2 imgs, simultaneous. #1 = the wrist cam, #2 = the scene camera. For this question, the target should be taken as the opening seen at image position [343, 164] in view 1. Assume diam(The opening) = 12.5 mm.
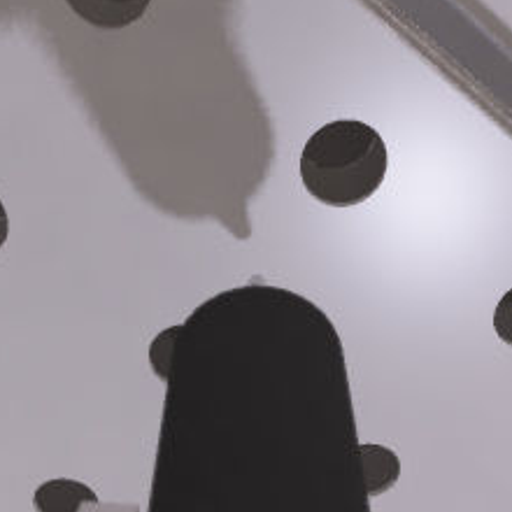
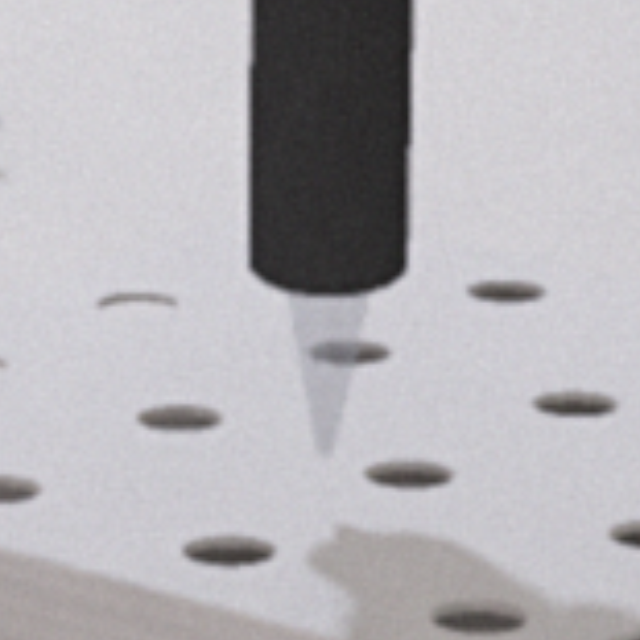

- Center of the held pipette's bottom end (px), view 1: [256, 281]
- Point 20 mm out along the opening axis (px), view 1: [356, 222]
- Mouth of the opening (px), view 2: [229, 550]
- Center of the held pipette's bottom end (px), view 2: [325, 452]
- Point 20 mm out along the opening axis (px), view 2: [229, 405]
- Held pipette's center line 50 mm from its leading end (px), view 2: [330, 93]
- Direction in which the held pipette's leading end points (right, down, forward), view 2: [0.01, 0.92, 0.39]
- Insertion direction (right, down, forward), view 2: [0.01, 0.95, 0.32]
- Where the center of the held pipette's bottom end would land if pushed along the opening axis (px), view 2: [324, 517]
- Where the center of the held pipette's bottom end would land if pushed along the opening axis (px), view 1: [256, 254]
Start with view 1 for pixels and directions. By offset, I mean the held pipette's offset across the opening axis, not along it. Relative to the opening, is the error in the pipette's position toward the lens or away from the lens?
Away from the lens
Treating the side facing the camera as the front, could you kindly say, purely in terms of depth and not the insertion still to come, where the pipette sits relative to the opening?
Behind it
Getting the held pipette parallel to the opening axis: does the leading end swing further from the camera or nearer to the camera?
Nearer
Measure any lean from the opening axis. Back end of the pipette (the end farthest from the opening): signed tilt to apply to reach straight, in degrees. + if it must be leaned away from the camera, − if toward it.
4.2°
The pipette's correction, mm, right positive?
14.2 mm
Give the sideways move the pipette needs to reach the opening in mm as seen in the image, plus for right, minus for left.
+14.2 mm
